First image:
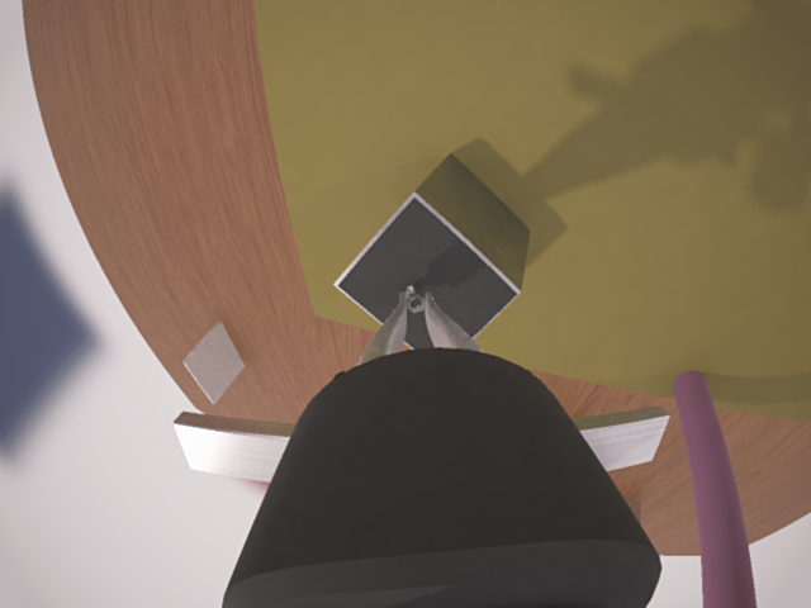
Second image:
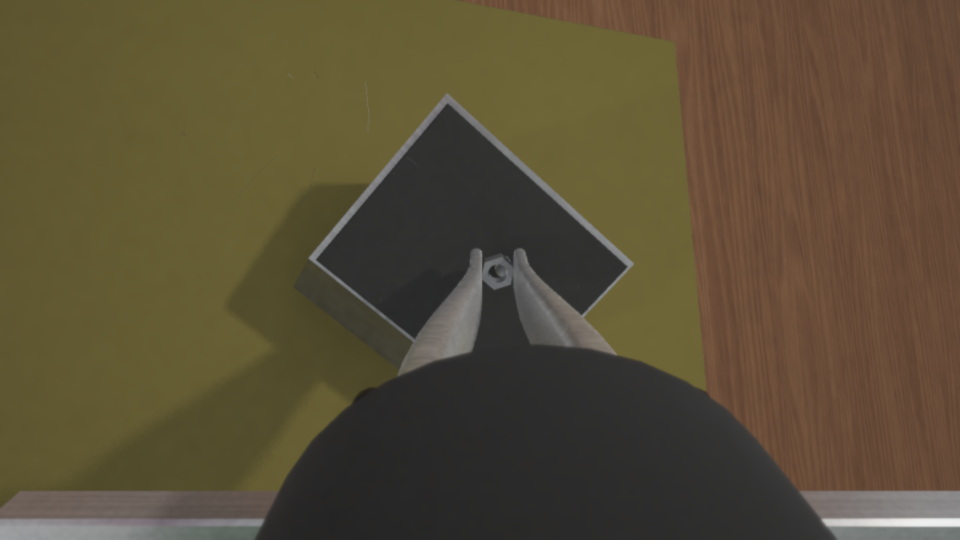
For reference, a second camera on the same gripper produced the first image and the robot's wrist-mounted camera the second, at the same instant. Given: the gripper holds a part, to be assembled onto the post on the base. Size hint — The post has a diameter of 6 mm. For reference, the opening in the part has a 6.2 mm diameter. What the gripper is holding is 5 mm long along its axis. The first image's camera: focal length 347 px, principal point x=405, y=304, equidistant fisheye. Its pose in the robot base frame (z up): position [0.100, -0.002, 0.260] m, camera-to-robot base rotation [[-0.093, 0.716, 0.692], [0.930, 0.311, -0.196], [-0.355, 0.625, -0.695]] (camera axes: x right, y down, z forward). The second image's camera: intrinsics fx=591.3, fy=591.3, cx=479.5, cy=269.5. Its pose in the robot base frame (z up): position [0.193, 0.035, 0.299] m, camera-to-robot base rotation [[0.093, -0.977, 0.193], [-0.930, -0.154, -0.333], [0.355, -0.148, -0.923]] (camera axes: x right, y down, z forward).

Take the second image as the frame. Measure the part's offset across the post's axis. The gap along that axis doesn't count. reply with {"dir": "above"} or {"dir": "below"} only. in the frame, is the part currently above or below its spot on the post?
{"dir": "above"}
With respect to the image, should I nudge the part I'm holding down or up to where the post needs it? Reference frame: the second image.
down
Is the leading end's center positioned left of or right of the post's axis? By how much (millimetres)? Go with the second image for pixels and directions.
left, 2.7 mm
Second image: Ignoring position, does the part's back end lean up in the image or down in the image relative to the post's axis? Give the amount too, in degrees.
down, 2.9°
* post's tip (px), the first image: x=411, y=295
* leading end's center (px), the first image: x=415, y=300
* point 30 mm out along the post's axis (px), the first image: x=409, y=314
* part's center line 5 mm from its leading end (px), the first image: x=416, y=303
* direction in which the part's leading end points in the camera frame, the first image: [0.00, -0.28, 0.96]
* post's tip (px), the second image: x=504, y=269
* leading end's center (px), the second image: x=497, y=269
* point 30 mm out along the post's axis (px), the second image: x=512, y=293
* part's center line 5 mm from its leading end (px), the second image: x=497, y=273
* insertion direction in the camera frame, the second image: [-0.04, -0.23, 0.97]
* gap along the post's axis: 5.6 mm
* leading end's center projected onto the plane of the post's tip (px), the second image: x=496, y=265
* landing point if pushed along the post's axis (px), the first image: x=415, y=297
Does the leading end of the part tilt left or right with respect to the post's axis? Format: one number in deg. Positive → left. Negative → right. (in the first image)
2.3
